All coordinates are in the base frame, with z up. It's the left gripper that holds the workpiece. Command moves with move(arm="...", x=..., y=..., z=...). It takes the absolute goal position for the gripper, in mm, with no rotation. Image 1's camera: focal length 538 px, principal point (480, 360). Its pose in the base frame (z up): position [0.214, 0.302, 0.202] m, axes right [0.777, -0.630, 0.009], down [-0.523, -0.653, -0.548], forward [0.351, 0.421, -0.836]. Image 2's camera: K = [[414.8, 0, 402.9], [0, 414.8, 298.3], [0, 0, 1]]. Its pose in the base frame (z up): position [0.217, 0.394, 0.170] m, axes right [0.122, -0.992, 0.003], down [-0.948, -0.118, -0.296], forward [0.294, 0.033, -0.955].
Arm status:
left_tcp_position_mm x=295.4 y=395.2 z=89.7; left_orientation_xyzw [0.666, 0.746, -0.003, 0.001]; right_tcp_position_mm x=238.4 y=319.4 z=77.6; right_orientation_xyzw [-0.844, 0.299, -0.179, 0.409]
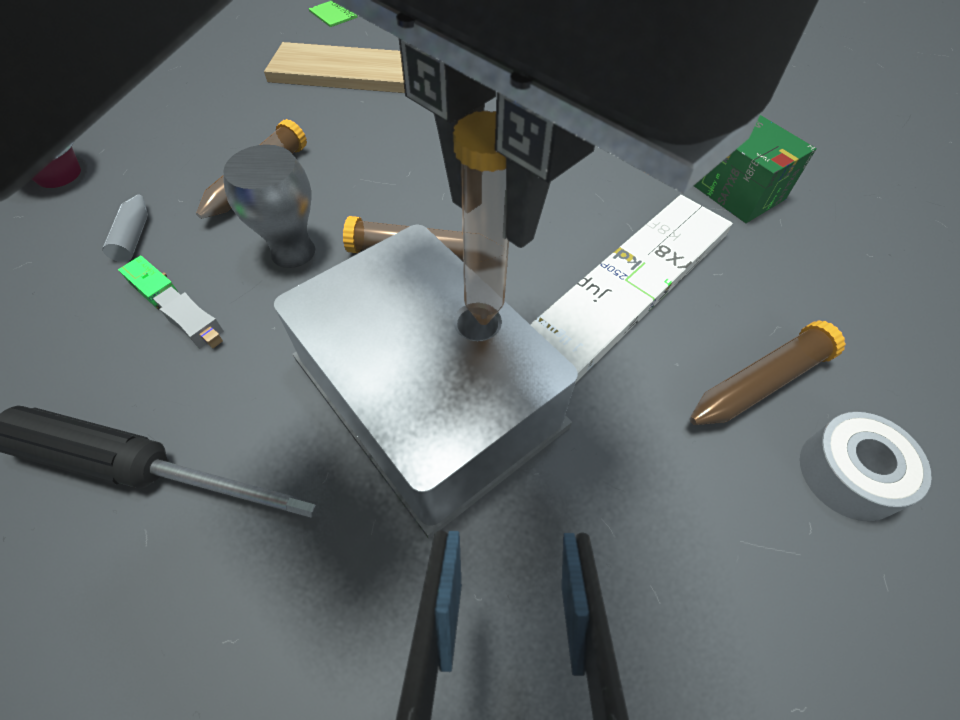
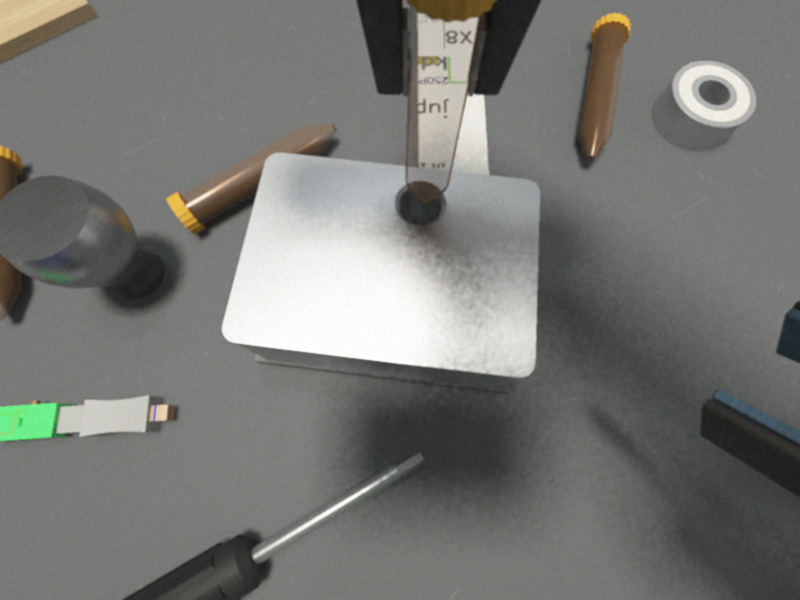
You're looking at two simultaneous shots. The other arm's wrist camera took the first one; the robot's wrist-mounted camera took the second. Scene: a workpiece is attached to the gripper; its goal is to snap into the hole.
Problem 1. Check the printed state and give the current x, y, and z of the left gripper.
x=295.4 y=395.2 z=89.7

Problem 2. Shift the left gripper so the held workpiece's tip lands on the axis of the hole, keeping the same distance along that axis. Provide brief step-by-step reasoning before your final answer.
Now at x=295.4 y=395.2 z=89.7
Move by x=-1.7 y=1.5 z=0.0
x: 295.4 - 1.7 = 293.7
y: 395.2 + 1.5 = 396.7
z: 89.7 + 0.0 = 89.7
Answer: move(arm="left", x=293.7, y=396.7, z=89.7)

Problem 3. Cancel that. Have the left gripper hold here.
move(arm="left", x=295.4, y=395.2, z=89.7)
